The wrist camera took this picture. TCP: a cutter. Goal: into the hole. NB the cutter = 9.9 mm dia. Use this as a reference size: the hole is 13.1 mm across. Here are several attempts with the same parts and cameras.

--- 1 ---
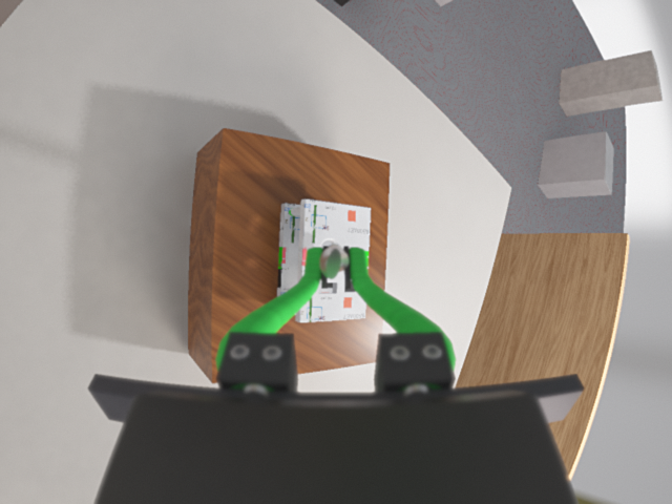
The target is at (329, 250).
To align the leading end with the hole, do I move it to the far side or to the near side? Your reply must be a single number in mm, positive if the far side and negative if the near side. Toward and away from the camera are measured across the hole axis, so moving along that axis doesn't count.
+1.6

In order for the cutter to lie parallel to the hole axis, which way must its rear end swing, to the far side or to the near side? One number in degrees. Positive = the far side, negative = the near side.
+34

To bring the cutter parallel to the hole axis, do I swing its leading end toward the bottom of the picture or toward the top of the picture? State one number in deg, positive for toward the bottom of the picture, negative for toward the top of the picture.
+2
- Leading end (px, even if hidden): (334, 250)
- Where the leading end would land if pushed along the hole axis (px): (327, 250)
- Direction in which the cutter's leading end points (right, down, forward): [0.00, -0.04, 1.00]

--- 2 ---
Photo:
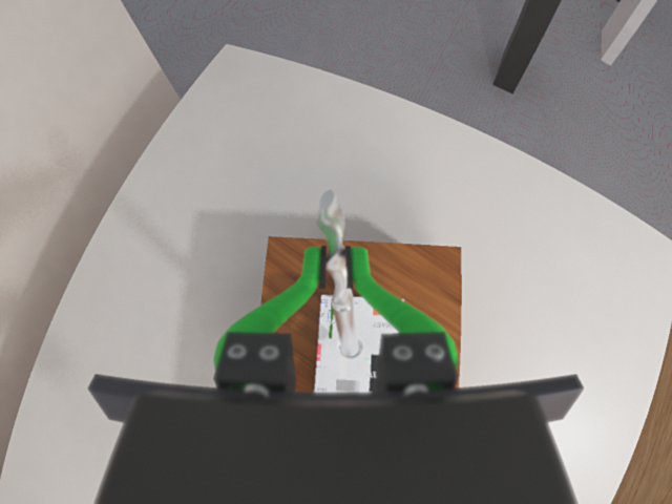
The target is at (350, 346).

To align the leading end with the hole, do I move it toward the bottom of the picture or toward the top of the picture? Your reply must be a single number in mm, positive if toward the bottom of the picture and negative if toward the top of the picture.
-1.8

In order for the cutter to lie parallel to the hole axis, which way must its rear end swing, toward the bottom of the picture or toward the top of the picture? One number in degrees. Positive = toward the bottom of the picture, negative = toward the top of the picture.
+25

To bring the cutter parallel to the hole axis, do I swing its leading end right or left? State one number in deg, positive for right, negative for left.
-3
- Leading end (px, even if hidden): (349, 349)
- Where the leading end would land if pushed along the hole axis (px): (349, 349)
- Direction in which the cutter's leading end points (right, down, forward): [0.10, 0.64, 0.76]

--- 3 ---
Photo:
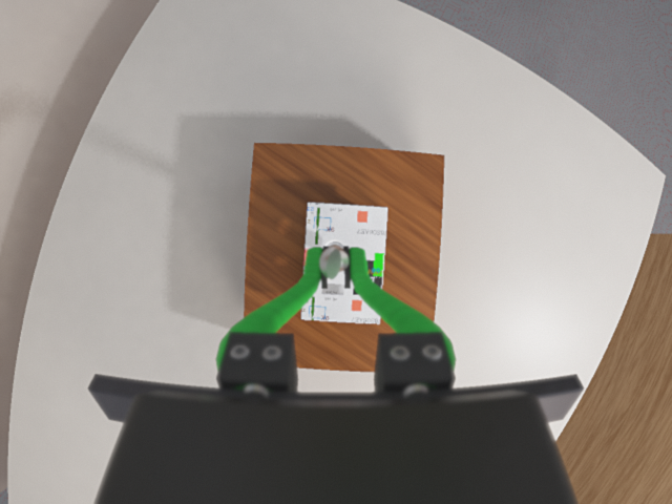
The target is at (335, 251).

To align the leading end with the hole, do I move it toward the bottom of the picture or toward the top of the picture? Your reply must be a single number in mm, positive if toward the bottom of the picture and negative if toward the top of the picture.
+1.1

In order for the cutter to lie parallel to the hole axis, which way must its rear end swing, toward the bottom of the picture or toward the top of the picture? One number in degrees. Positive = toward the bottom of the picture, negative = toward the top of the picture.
0

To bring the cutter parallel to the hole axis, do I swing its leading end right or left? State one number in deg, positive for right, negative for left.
0
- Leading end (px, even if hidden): (334, 250)
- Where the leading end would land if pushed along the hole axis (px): (334, 250)
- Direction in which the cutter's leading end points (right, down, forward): [0.00, -0.04, 1.00]

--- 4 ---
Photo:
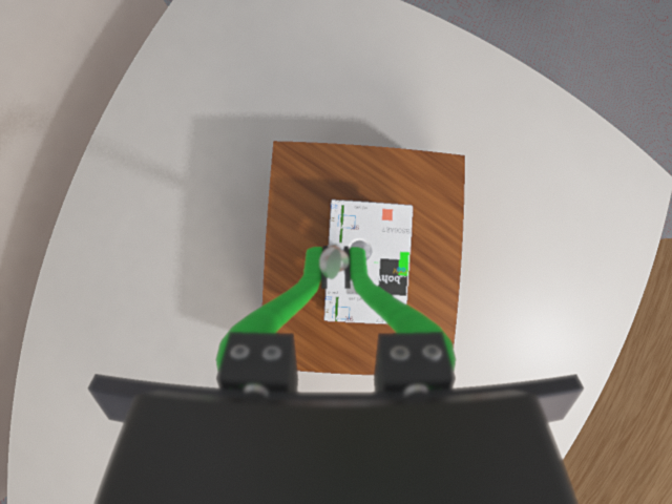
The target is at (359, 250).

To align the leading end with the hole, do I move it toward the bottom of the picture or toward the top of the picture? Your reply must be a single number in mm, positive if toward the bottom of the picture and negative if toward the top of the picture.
0.0

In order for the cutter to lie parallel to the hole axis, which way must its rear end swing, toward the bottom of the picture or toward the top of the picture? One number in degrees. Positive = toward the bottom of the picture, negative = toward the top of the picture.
-2

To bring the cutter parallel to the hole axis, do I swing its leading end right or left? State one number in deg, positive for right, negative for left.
0
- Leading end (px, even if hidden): (334, 250)
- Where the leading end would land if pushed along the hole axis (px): (334, 250)
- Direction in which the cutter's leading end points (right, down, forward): [0.00, -0.04, 1.00]

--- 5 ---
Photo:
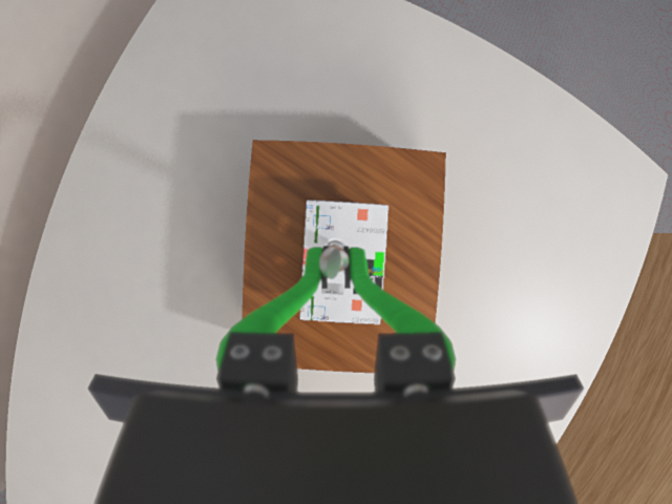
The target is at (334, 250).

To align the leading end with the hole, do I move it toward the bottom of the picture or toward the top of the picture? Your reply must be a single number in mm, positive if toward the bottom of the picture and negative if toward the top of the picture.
0.0

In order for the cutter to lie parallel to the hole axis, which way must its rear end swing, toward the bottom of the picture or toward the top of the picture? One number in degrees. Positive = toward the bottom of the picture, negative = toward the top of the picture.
0

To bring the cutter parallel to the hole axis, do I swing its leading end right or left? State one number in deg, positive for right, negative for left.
0
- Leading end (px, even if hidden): (334, 250)
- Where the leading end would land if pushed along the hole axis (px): (334, 250)
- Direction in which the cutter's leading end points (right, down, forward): [0.00, -0.04, 1.00]

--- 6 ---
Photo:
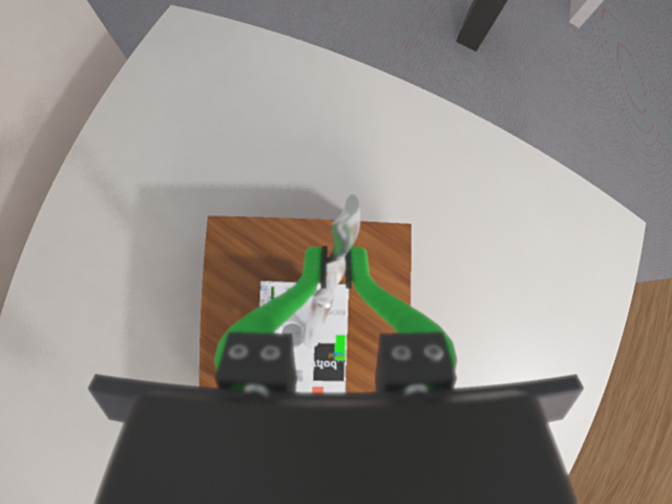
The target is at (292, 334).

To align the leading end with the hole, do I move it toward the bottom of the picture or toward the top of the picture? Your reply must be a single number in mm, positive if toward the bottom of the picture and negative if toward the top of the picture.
-2.6

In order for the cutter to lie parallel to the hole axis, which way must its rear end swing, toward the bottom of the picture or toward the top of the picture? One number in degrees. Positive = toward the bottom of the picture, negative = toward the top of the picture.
+28

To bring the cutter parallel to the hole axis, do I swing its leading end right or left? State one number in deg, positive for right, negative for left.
+8
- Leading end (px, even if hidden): (310, 339)
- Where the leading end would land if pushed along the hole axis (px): (310, 339)
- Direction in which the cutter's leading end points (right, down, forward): [-0.18, 0.58, 0.79]

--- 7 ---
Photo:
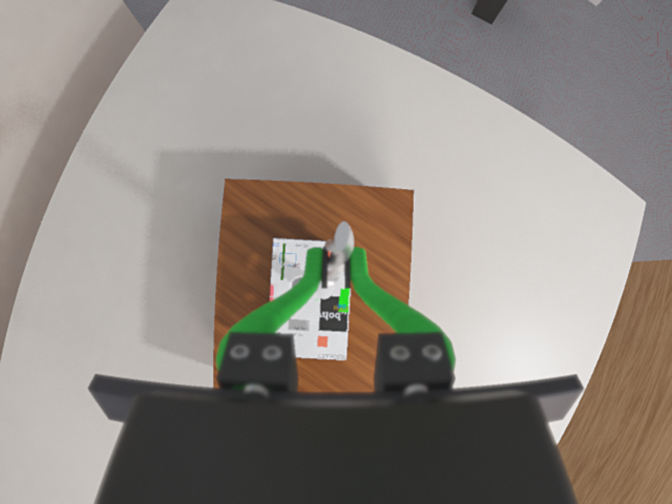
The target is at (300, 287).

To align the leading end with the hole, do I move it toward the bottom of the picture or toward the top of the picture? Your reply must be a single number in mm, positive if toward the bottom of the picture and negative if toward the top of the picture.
-1.3

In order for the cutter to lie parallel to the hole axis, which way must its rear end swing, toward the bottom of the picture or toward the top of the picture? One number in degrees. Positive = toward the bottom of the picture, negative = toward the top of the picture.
+11

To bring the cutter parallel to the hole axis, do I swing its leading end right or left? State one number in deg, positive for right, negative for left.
+3
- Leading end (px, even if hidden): (323, 290)
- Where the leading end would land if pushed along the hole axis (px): (323, 289)
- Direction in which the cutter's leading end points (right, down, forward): [-0.08, 0.25, 0.96]

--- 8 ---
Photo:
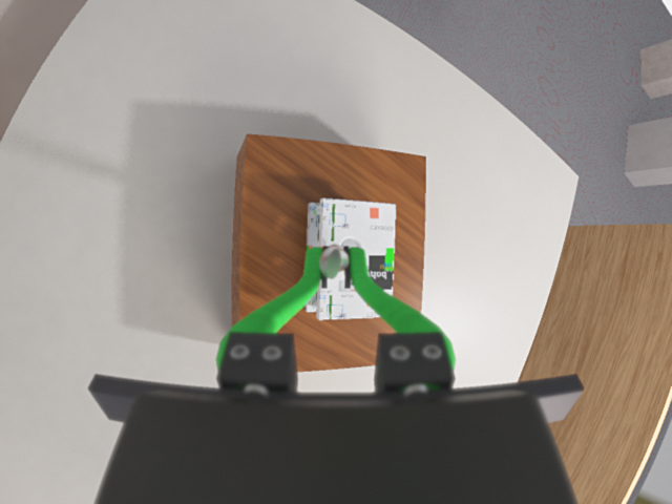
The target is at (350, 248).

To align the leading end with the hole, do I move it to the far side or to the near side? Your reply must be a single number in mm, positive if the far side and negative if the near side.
+11.8

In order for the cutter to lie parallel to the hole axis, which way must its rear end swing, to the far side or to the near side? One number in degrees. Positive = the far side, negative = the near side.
+20

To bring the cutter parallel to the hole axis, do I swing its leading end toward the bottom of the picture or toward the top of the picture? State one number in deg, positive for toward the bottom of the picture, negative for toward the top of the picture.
+2
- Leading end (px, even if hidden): (334, 250)
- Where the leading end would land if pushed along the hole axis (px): (332, 250)
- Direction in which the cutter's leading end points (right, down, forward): [0.00, -0.04, 1.00]
